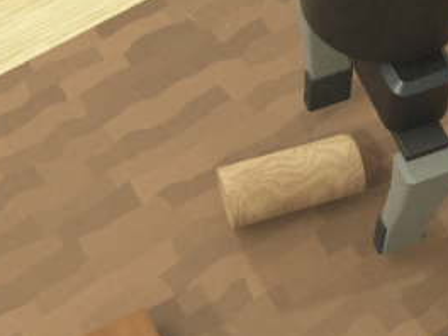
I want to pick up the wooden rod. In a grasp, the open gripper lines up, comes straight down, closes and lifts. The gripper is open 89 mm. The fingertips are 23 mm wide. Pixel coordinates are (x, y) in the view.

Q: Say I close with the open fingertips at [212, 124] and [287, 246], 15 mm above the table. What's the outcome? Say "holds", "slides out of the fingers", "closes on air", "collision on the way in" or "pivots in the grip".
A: holds
